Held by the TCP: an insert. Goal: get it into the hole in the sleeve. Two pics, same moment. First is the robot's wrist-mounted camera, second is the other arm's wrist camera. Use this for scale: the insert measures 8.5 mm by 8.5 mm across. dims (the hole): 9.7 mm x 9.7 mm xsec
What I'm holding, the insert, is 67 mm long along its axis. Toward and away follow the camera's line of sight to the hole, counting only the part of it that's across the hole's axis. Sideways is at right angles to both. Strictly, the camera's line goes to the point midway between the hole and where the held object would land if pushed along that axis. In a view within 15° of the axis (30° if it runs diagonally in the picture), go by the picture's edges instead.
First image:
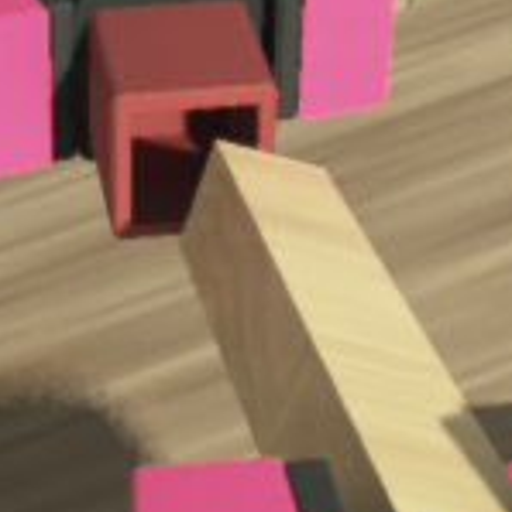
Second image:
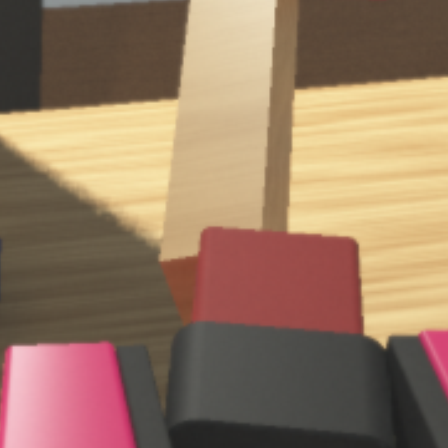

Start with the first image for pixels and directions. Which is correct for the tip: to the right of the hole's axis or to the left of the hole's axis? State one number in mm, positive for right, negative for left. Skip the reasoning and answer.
3.1
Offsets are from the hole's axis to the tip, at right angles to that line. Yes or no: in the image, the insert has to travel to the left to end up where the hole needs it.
Yes
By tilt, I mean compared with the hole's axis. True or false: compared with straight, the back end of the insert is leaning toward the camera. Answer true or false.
true
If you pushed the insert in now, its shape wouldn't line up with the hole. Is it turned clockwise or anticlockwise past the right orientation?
It's turned clockwise past it.
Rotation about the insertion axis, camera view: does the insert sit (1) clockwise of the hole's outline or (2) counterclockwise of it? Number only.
1
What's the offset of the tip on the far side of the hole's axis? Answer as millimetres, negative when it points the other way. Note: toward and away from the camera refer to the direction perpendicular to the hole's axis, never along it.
3.2
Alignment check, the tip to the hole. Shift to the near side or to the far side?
Near side
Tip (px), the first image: (250, 206)
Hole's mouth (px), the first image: (193, 165)
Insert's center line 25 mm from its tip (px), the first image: (312, 333)
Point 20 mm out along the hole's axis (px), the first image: (236, 305)
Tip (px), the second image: (222, 289)
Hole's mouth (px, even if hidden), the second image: (271, 293)
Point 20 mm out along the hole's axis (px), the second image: (272, 169)
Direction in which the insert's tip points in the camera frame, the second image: [-0.18, 0.75, -0.63]
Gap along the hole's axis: 3.1 mm
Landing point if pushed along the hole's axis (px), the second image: (220, 310)
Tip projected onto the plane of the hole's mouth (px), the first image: (243, 186)
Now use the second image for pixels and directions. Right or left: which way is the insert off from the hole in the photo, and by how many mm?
Left, 4.0 mm
